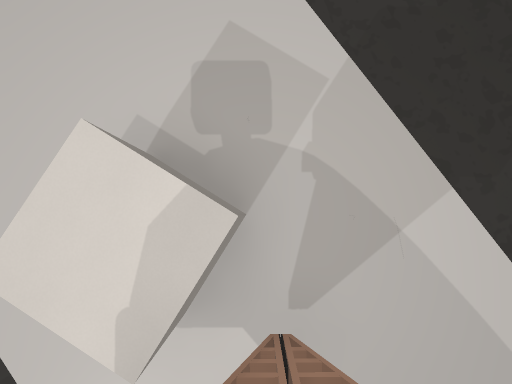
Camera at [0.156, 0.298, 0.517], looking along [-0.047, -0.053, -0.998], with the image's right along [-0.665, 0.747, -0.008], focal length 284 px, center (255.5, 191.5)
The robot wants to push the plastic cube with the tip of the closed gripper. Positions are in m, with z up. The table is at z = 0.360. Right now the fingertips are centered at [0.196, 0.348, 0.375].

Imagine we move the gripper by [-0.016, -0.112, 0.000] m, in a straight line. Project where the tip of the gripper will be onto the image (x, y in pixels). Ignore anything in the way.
[135, 165]

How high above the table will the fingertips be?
0.015 m

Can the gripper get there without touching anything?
No.

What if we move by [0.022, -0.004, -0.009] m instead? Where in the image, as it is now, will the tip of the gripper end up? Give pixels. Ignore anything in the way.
[245, 362]

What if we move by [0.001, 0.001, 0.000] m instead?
[280, 347]
